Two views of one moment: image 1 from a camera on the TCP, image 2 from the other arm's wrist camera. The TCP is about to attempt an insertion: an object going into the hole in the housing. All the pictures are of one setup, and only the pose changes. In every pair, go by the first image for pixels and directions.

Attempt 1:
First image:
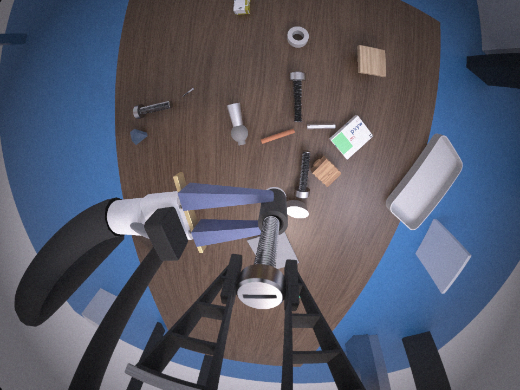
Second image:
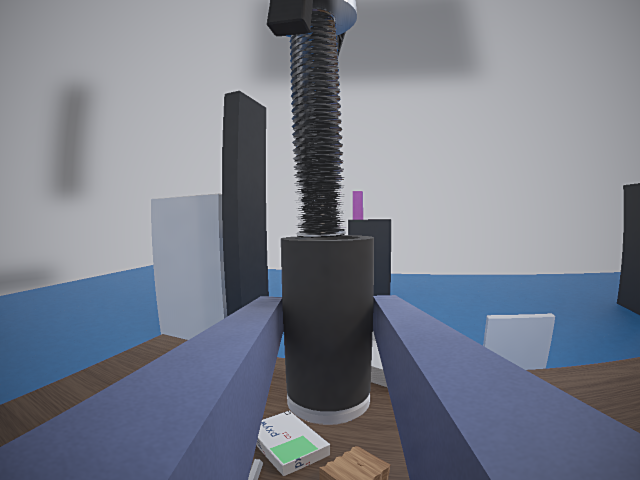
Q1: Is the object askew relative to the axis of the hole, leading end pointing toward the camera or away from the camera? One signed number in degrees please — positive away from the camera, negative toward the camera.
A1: 1.1

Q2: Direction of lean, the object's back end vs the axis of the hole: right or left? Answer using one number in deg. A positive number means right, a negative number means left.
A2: -2.4

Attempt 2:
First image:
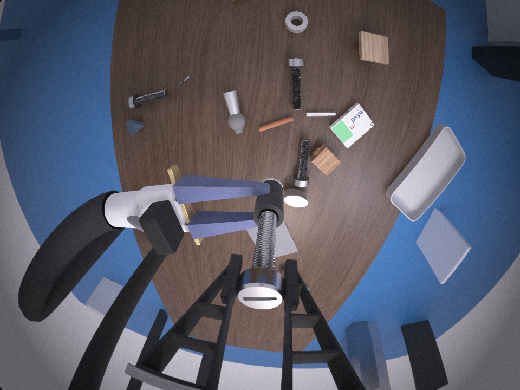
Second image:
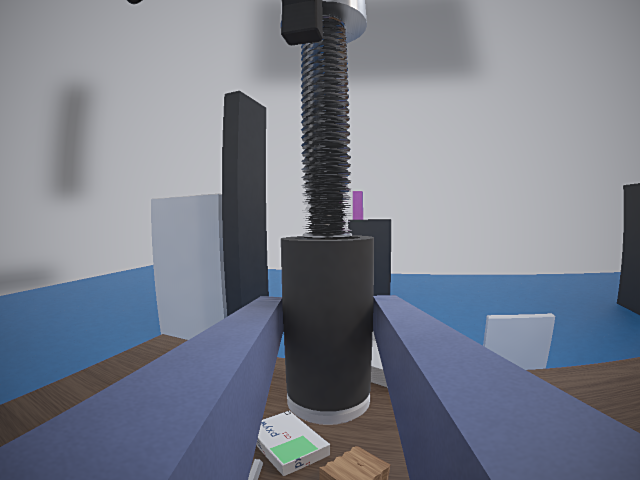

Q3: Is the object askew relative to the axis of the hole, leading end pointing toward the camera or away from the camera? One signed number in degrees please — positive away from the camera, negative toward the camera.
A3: 0.0

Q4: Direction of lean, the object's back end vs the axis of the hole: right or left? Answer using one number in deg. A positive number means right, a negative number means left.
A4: 0.0

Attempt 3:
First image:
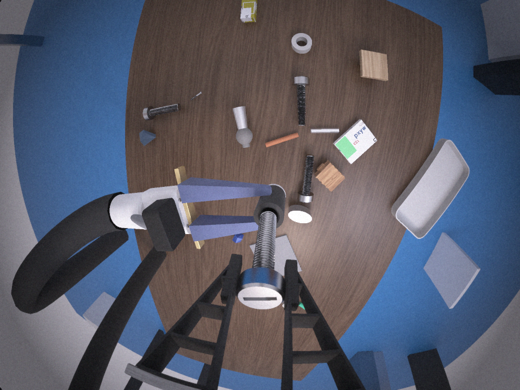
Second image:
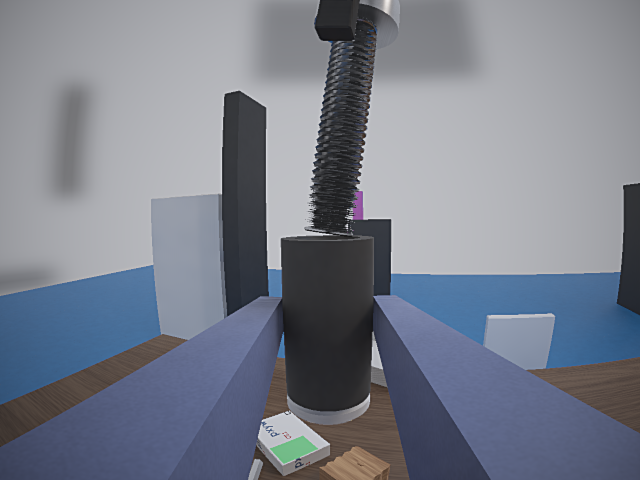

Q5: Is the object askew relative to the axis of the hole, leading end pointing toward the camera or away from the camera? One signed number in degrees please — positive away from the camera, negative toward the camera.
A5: -7.8

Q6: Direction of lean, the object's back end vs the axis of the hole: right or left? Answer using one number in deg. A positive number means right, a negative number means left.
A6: 4.4

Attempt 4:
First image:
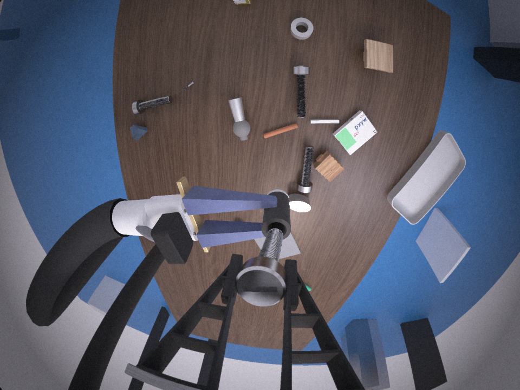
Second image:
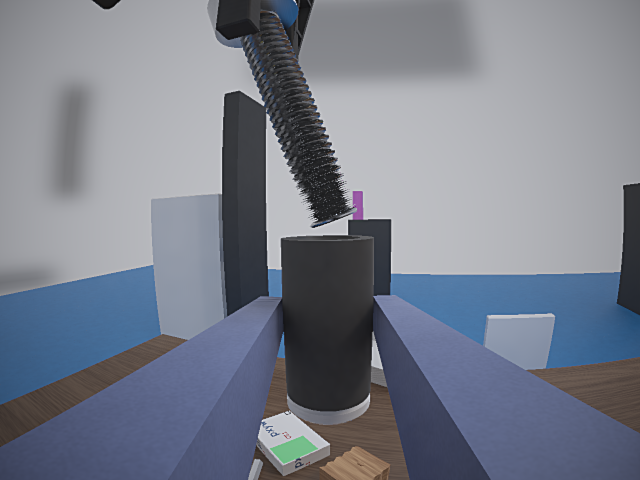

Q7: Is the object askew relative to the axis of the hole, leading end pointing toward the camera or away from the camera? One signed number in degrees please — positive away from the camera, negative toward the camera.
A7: 19.5

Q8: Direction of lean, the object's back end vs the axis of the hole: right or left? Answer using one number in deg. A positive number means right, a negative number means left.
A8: -4.8

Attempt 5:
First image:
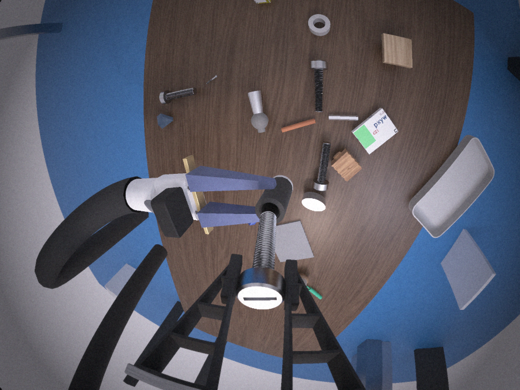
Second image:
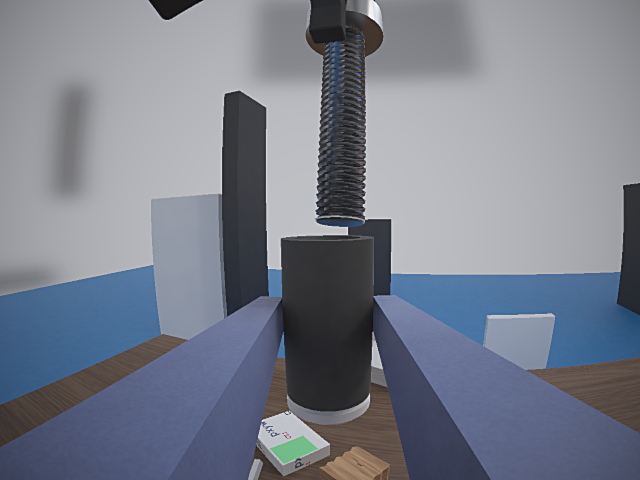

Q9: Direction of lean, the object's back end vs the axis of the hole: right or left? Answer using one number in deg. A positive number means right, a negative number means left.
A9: 10.7
